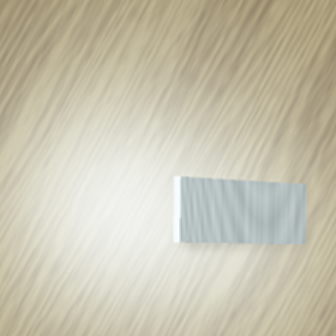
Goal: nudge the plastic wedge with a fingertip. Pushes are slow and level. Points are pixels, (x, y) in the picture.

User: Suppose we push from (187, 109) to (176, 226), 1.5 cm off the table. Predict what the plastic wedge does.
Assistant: It slides, and turns counterclockwise by about 35° (seen from above).
